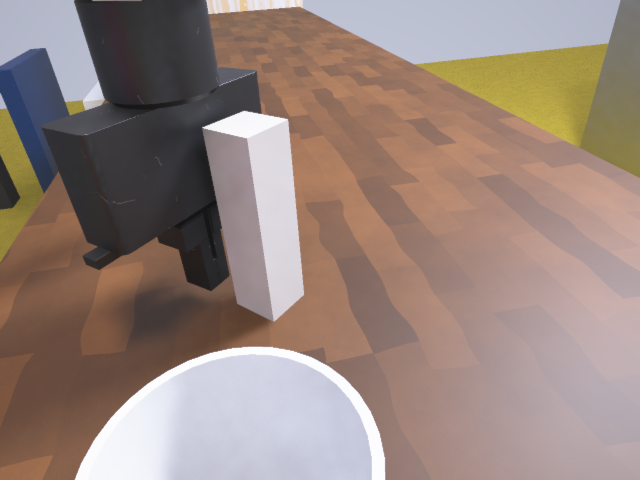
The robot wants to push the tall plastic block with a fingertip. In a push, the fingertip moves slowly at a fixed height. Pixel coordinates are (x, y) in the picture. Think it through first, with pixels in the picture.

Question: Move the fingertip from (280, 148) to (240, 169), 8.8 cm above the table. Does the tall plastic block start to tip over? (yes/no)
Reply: Center of mass: (259, 222)
The push is 8.8 cm up, and the edge of the base is 1.7 cm past the center of mass.
Tipping takes table friction over about 0.2, and most tables have more.
Answer: yes
